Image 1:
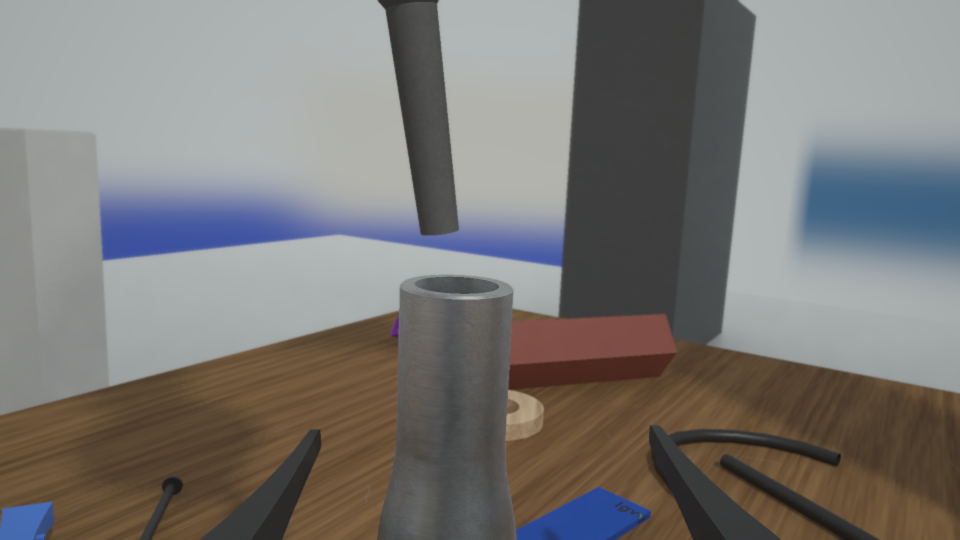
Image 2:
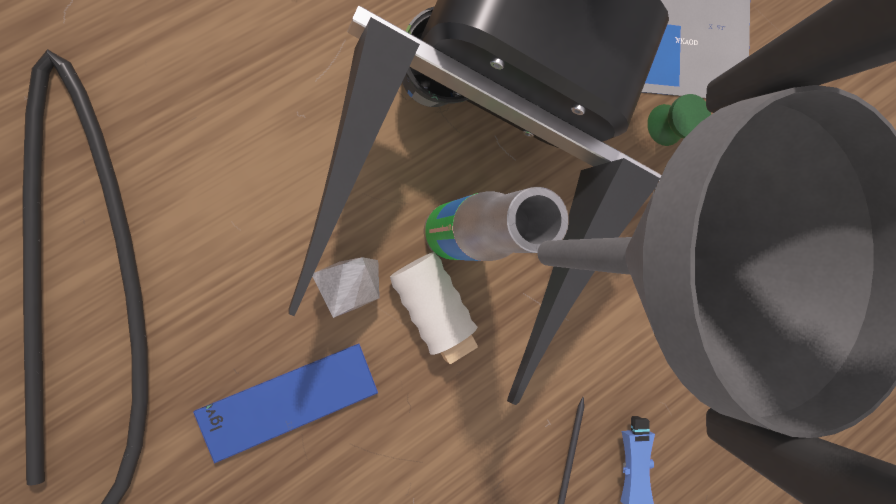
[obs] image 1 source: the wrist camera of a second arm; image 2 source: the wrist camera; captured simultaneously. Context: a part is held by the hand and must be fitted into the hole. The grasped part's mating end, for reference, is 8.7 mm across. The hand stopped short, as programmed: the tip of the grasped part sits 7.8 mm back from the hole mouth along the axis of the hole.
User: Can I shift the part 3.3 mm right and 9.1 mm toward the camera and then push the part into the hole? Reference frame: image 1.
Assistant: Not yet. Tilt the part's tail end 9° right and 3° away from the camera, pivoting on its tip. Then make that move, and slide it straight in.
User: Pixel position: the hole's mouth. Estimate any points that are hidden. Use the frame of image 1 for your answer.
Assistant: (456, 284)
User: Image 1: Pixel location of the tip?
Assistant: (439, 231)
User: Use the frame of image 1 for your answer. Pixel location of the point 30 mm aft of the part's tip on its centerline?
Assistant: (417, 58)
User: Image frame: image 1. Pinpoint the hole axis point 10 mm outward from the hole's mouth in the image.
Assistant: (459, 225)
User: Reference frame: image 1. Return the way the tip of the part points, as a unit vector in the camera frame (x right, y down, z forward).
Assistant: [0.11, 0.97, 0.22]
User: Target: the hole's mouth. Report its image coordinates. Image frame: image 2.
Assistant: (538, 219)
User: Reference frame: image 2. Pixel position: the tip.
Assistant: (548, 253)
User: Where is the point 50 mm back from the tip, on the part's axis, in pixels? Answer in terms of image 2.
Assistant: (679, 257)
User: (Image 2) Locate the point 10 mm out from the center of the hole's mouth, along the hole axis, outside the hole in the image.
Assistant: (552, 218)
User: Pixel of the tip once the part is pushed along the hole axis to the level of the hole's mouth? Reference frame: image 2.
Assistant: (537, 253)
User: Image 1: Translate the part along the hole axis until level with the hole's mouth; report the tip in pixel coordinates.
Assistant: (438, 274)
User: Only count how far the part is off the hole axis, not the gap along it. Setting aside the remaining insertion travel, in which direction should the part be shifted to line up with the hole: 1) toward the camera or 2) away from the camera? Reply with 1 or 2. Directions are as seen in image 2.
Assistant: 2
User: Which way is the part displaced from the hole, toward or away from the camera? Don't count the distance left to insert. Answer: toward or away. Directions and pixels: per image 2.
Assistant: toward
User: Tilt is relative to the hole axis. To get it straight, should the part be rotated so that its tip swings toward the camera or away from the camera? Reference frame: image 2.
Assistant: Away from the camera
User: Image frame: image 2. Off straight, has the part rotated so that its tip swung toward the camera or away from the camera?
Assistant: Toward the camera
